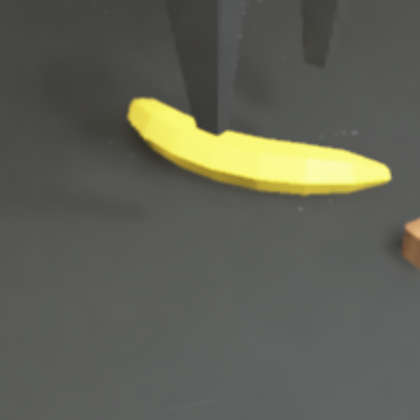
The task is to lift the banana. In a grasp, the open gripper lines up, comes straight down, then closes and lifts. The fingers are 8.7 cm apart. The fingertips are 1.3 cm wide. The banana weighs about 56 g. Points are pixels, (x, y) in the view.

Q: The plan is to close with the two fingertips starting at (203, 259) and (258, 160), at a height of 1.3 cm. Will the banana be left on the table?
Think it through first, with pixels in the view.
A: Way in: a finger hits the banana at (249, 142).
Answer: Yes.
